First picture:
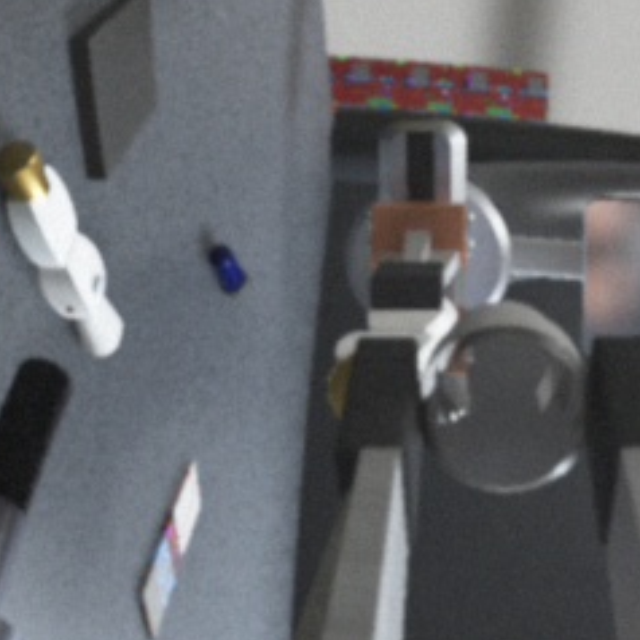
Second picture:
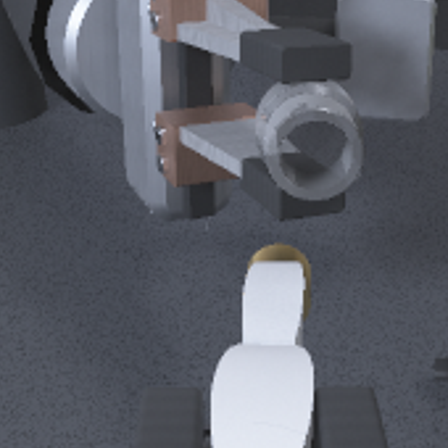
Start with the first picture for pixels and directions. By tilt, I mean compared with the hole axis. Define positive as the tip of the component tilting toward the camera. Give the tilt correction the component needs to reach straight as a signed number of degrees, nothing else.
-4

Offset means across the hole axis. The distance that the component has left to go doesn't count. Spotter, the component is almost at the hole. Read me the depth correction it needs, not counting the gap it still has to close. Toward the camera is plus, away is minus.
+11 mm

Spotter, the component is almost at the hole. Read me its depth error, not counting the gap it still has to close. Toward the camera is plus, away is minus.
-11 mm

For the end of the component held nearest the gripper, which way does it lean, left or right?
right

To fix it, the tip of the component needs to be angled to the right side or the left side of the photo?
It needs to be angled to the right side.

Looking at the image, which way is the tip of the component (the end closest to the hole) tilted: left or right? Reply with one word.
left

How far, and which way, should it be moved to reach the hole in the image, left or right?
19 mm right
